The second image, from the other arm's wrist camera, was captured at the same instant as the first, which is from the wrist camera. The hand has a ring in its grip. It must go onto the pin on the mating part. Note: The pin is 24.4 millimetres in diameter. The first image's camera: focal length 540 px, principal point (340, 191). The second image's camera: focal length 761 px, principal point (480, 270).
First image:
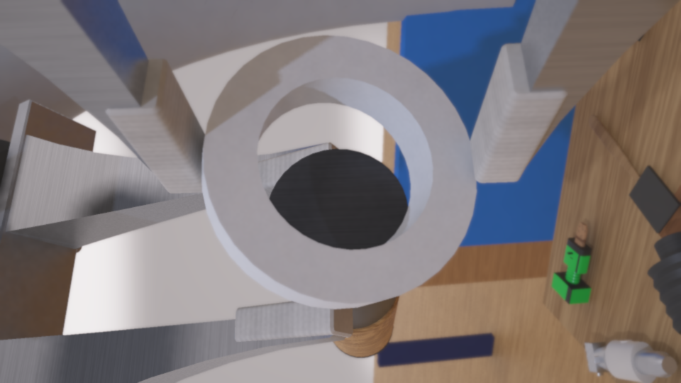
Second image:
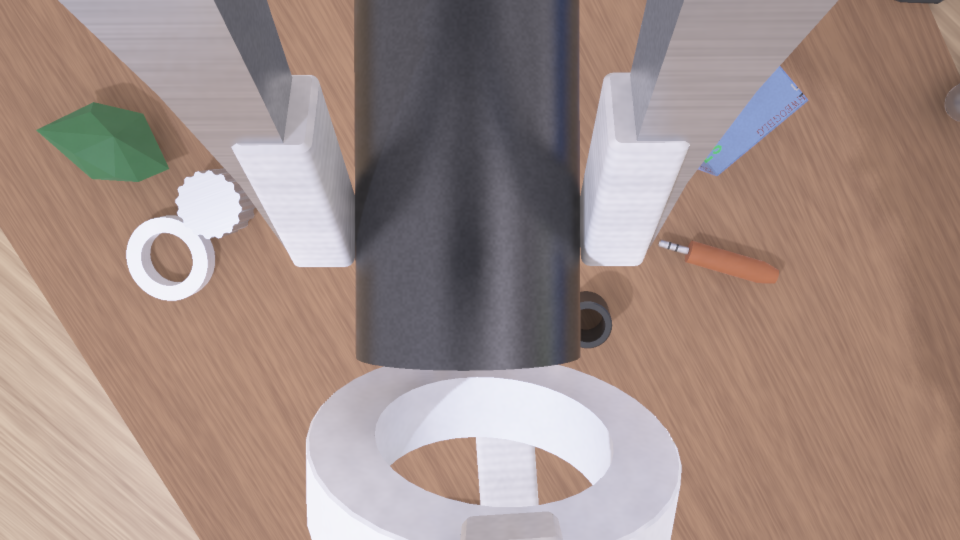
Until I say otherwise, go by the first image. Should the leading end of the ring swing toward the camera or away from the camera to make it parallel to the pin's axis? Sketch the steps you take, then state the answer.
Leading end at (333, 178)
10 mm back along its center line: (351, 156)
If it were straight, that would be at (328, 150)
The difference has a component of 8.4 px toward the camera
At about 6.45 px/mm, that's 8.4 / 6.45 = 1.3 mm
Its rear end leans asin(1.3 / 10) = 7° that way, so its leading end points away from the camera
=> Toward
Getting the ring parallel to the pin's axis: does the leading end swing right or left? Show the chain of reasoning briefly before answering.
Leading end at (333, 178)
10 mm back along its center line: (351, 156)
If it were straight, that would be at (328, 150)
The difference has a component of 21.7 px right
At about 7.13 px/mm, that's 21.7 / 7.13 = 3.0 mm
Its rear end leans asin(3.0 / 10) = 17° that way, so its leading end points left
=> Right
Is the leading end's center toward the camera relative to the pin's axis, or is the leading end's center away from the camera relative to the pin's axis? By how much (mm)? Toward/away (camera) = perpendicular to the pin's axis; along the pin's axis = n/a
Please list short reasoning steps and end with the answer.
The first image: leading end at (333, 178), pin at (336, 213)
The second image: leading end at (494, 432), pin at (468, 355)
Let g be the gap along the axis, d the offset away from the first image's camera, and s the offset to the right in the first image
s ≈ 0.6 mm
In the first image it looks 5.4 mm out along the axis: 0.33 g + 0.94 d - 0.01 s = 5.4
In the second image it looks 8.5 mm out along the axis: 0.99 g + 0.02 d - 0.12 s = 8.5
Solving: g = 8.6 mm, d = 2.7 mm
=> 2.7 mm away
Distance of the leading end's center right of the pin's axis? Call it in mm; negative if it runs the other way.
0.6
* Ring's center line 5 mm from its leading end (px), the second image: (491, 471)
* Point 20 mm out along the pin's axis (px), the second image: (469, 537)
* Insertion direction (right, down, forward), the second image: [0.00, -1.00, -0.01]
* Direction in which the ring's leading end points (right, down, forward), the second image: [0.07, -0.94, -0.33]
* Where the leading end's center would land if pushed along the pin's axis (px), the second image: (494, 354)
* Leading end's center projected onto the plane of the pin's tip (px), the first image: (337, 197)
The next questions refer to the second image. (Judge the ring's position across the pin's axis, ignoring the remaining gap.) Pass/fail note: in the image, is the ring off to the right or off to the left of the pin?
Off to the right
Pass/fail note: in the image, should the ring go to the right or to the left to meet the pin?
To the left
